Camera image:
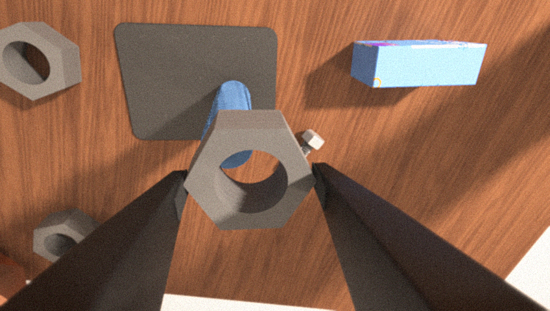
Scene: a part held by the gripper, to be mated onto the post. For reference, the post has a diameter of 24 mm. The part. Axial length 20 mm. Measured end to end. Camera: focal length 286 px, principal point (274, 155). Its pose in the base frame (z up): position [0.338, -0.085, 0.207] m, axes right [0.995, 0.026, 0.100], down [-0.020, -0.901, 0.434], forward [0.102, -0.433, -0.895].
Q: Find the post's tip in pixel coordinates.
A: (227, 146)

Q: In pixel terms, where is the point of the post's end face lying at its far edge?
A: (227, 168)

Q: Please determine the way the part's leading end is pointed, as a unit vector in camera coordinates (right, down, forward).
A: [-0.11, -0.43, 0.89]

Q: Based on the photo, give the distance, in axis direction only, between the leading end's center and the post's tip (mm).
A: 14 mm

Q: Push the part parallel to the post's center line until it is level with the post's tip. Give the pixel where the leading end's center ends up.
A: (249, 142)

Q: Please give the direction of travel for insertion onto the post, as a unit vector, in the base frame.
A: [0.00, 0.00, -1.00]

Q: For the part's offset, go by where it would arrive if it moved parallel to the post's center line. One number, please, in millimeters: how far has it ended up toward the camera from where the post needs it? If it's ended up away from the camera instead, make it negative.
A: +2 mm

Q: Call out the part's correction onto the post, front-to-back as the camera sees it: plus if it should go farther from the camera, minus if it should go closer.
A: +2 mm

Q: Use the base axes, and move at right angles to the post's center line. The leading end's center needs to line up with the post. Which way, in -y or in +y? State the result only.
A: -y
